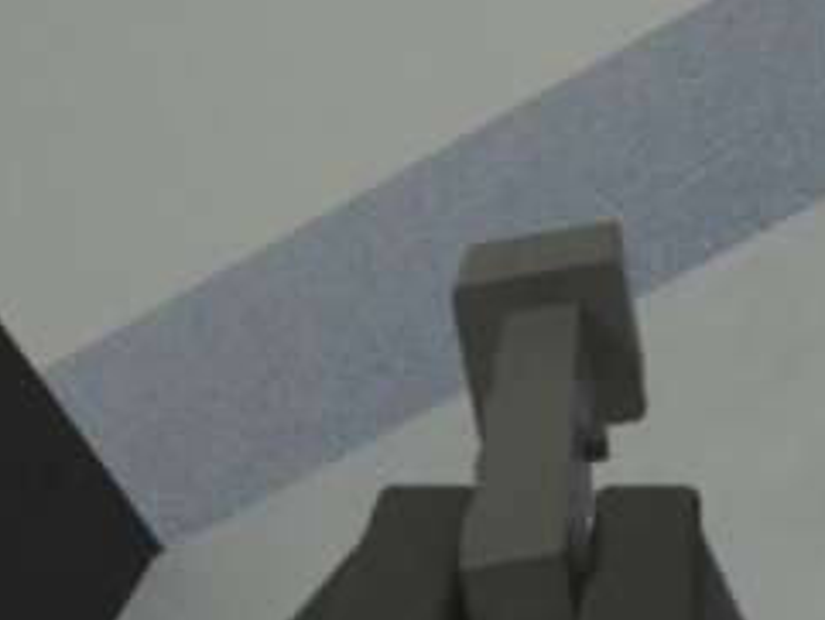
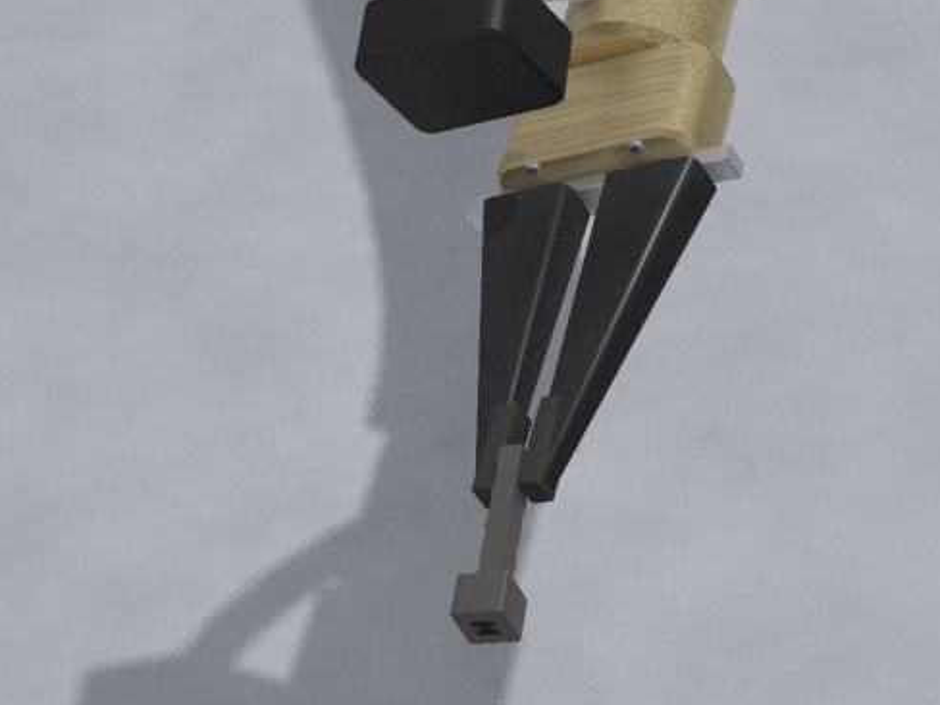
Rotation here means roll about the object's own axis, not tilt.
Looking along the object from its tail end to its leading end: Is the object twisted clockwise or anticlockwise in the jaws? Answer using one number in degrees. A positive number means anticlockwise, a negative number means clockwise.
9
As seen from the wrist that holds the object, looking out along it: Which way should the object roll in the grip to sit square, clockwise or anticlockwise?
Clockwise
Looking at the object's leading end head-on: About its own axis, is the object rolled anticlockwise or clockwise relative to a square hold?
Clockwise
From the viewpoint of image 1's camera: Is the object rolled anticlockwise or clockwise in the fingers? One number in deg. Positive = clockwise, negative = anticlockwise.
-9
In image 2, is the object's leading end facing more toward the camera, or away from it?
Toward
